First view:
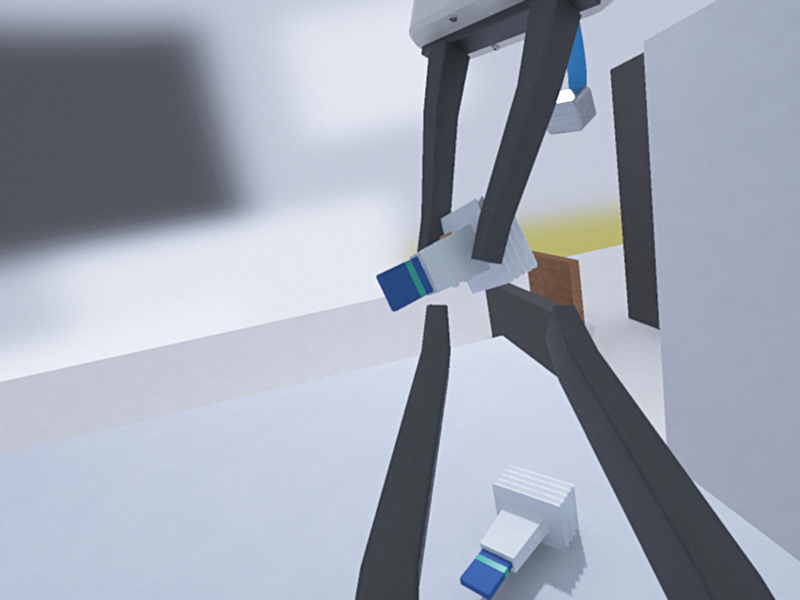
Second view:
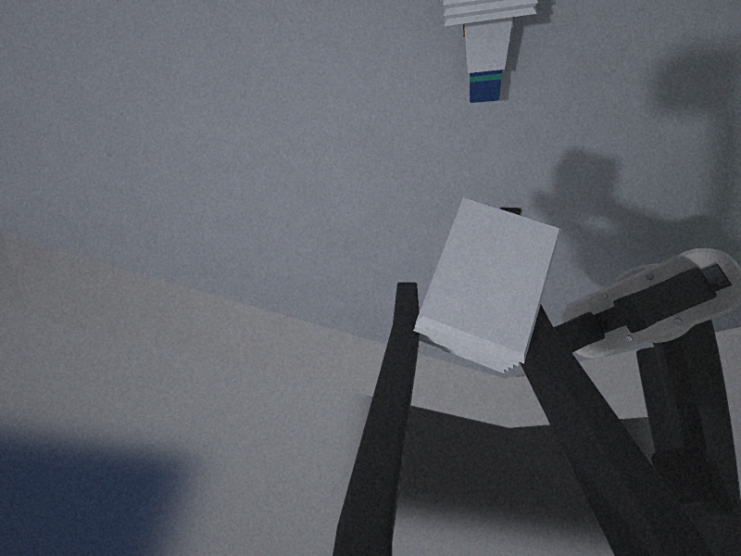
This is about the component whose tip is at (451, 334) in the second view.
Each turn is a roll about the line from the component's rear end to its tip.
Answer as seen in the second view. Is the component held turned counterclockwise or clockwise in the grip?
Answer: clockwise
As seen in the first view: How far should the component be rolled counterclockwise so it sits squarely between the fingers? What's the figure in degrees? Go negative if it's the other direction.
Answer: -21
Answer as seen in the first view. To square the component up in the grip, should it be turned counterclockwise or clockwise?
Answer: clockwise
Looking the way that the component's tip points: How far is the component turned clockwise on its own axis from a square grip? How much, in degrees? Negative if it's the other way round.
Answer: 21
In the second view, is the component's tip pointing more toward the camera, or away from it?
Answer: away
